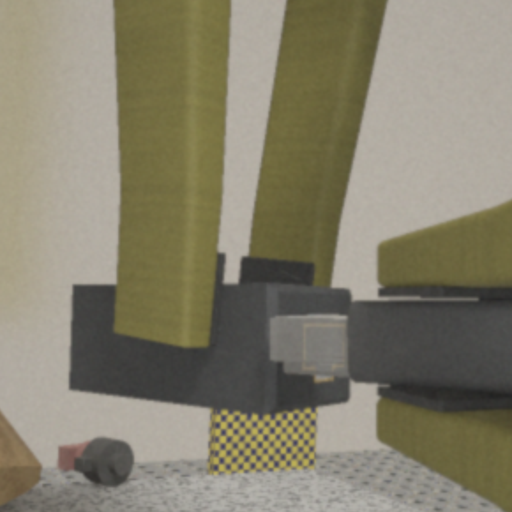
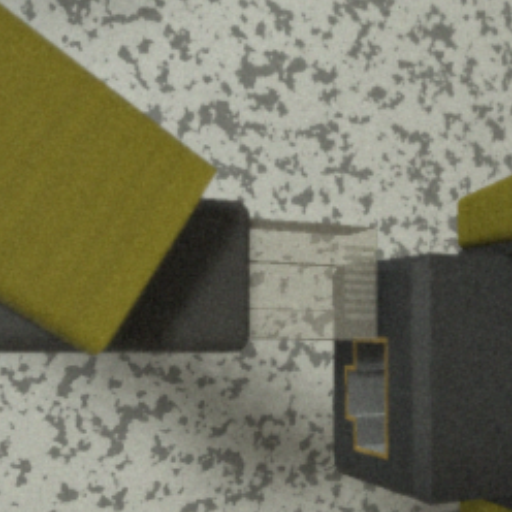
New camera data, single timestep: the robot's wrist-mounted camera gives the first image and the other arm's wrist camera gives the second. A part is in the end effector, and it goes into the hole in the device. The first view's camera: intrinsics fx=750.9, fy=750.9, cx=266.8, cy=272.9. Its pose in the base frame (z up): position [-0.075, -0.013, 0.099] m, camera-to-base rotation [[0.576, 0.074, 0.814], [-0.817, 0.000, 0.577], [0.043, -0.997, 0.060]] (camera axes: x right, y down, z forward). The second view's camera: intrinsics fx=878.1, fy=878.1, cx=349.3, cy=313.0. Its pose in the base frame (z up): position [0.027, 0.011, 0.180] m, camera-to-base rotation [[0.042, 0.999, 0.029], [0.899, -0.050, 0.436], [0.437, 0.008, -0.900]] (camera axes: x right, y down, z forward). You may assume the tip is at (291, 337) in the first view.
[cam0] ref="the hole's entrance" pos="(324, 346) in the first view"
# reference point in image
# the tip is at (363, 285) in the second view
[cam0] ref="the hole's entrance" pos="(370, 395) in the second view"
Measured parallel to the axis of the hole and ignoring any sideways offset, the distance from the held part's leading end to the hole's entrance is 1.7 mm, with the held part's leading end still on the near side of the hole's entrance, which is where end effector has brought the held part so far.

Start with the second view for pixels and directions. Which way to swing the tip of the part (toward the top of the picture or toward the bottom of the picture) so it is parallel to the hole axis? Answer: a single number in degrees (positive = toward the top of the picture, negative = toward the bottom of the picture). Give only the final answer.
1

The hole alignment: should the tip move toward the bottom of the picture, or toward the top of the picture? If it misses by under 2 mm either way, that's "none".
Down

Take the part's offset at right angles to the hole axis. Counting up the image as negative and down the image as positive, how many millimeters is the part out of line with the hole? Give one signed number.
-11.9 mm

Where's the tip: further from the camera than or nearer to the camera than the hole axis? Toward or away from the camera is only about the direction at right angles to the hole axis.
Nearer

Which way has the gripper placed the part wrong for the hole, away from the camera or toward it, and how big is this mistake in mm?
Toward the camera, 2.1 mm.

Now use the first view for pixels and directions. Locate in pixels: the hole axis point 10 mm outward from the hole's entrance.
(374, 348)

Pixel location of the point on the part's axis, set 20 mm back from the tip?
(402, 340)

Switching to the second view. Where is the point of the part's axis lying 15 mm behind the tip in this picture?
(230, 280)

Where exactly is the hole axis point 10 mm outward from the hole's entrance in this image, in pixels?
(285, 400)

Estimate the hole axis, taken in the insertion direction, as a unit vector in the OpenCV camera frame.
[0.89, 0.00, 0.45]

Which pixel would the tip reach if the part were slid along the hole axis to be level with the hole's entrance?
(377, 285)

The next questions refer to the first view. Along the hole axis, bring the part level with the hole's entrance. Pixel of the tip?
(283, 336)

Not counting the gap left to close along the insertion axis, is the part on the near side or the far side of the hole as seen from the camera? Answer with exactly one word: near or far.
near

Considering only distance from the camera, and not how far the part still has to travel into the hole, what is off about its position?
It is too close to the camera
